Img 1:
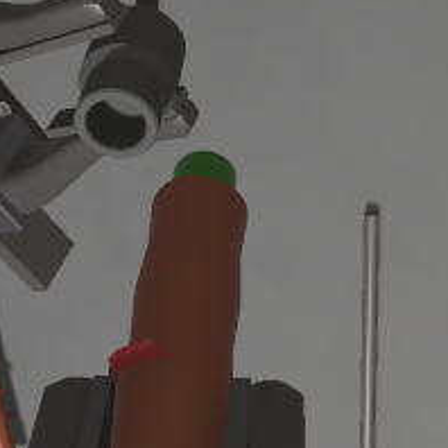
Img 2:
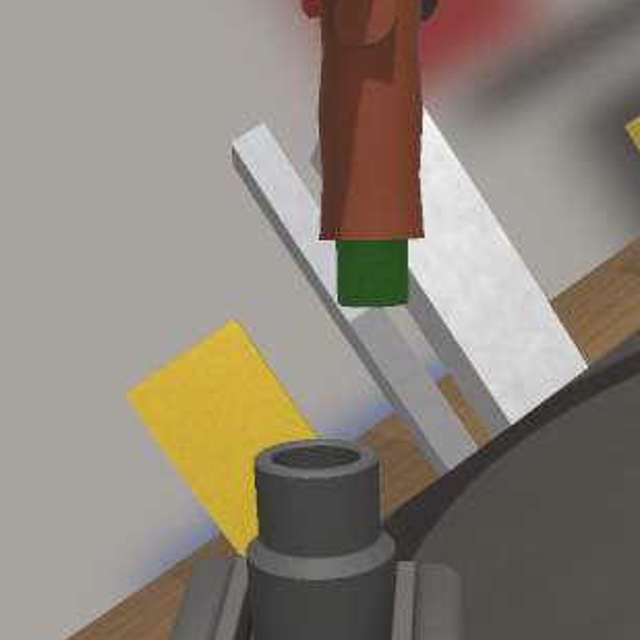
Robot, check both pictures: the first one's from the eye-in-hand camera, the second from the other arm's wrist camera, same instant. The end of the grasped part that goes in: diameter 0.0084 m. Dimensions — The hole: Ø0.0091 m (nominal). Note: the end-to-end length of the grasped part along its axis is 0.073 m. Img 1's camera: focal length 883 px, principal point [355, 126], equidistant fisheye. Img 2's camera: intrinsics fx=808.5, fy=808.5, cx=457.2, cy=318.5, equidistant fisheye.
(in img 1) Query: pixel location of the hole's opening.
[115, 126]
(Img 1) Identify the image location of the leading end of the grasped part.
[205, 174]
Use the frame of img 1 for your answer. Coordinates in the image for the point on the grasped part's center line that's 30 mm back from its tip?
[180, 352]
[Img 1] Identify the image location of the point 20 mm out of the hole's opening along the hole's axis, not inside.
[89, 218]
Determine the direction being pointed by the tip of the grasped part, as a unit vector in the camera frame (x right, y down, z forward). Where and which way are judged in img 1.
[-0.04, -0.60, 0.80]
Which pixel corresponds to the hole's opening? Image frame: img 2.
[315, 454]
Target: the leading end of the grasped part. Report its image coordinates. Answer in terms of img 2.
[373, 303]
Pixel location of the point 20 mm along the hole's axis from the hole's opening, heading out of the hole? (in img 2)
[310, 258]
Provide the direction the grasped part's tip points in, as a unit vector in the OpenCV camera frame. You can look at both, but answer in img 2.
[0.01, 0.99, 0.12]
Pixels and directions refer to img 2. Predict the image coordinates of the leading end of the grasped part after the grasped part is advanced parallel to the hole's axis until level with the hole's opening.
[375, 420]
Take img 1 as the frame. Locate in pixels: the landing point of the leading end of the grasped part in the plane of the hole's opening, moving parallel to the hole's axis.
[214, 111]
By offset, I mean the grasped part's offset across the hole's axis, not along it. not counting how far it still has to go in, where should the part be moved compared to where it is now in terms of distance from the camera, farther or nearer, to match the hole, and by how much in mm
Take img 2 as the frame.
nearer, 13.7 mm
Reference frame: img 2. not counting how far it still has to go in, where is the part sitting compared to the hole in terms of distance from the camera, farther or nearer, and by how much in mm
farther, 13.7 mm
